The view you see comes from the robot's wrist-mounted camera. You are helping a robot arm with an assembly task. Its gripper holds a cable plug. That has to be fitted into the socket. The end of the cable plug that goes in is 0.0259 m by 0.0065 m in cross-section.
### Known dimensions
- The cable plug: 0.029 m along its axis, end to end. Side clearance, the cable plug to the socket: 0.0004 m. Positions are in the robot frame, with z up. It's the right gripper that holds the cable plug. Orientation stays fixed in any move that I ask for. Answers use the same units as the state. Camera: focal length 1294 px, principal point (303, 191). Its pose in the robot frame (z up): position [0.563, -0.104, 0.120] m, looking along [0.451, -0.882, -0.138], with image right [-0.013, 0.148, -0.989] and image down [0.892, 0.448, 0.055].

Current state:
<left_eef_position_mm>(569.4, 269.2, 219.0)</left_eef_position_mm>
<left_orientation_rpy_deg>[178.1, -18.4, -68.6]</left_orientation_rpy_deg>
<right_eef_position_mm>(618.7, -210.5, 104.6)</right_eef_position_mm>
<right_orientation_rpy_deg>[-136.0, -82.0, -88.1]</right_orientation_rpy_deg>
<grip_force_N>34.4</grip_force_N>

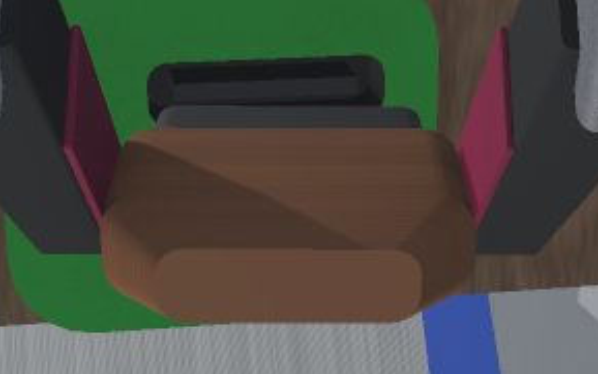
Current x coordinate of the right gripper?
618.7
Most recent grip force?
34.4 N
